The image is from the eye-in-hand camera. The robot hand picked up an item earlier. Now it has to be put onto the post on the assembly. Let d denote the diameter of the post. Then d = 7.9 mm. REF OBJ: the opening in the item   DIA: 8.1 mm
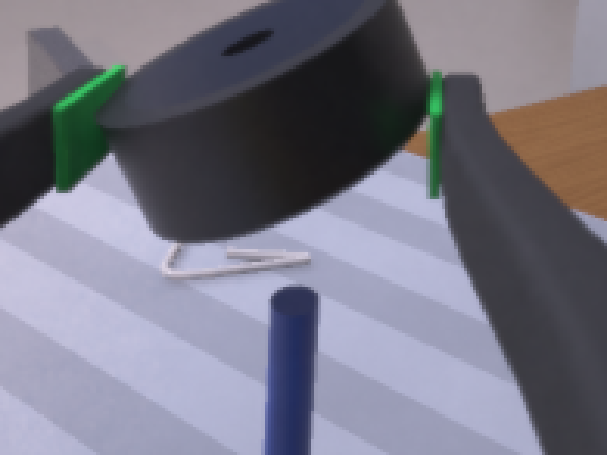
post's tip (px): (294, 300)
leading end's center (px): (295, 149)
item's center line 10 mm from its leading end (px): (269, 91)
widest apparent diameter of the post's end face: 50 px
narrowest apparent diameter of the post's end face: 30 px
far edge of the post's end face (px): (295, 285)
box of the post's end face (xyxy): [269, 285, 319, 315]
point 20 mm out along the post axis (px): (300, 184)
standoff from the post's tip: 27 mm
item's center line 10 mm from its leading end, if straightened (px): (298, 86)
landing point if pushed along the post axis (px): (288, 311)
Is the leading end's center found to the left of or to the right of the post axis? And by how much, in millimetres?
1 mm left
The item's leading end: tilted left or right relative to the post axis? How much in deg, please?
25° right
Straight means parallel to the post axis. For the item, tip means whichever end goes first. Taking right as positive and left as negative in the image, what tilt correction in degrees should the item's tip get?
-25°
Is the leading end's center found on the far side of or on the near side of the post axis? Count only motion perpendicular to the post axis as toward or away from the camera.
near side
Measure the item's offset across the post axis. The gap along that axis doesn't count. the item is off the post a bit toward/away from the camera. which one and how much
toward, 3 mm
